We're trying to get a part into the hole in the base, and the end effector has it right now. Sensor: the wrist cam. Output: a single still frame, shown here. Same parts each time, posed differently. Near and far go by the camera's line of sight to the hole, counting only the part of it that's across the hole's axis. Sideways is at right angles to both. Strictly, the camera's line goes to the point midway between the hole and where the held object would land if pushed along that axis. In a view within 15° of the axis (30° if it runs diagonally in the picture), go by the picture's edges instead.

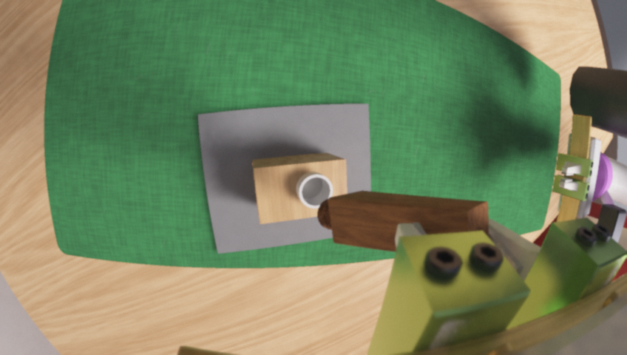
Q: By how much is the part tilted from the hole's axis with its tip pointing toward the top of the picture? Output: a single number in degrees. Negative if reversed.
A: -13
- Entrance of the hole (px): [316, 191]
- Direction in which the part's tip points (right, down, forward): [-0.48, 0.05, 0.88]

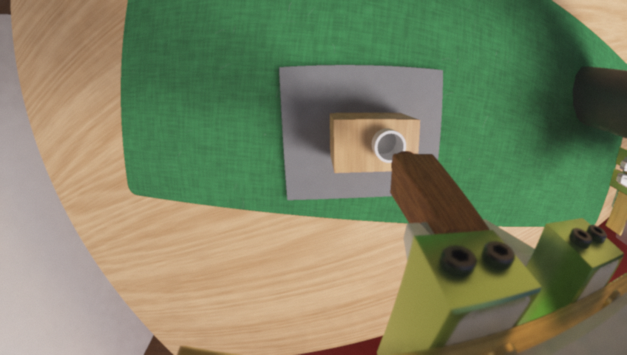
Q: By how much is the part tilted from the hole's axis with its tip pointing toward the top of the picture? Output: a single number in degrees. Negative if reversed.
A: 0
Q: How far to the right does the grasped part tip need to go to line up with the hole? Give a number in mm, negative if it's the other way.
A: 0
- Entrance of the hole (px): [390, 147]
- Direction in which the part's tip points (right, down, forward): [0.10, -0.34, 0.94]

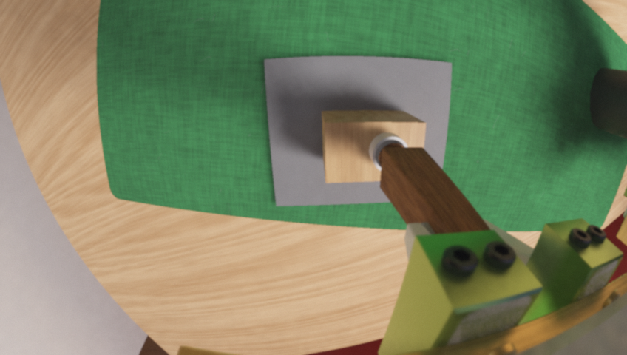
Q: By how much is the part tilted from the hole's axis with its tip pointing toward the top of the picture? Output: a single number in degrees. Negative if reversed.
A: 0
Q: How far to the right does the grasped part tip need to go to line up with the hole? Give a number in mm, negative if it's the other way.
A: 0
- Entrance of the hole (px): [391, 155]
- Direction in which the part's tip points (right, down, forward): [0.00, -0.40, 0.92]

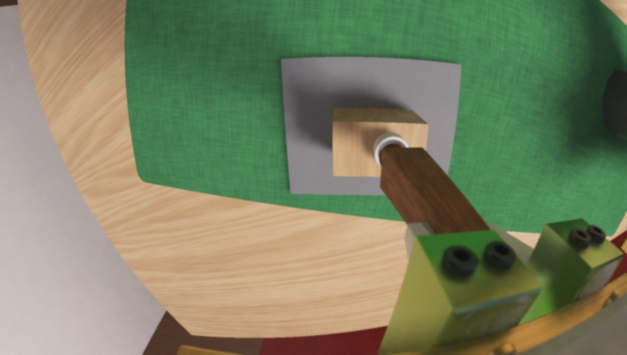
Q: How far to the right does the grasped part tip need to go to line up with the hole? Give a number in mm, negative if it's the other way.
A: 1
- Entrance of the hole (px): [392, 153]
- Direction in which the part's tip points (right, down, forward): [0.00, -0.40, 0.92]

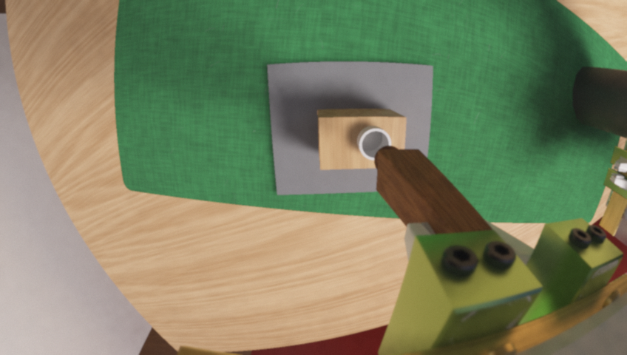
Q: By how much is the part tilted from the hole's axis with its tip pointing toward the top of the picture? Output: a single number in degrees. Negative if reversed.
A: 0
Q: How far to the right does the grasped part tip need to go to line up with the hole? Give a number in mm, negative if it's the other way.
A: 0
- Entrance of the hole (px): [375, 144]
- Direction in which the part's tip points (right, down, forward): [-0.04, -0.38, 0.93]
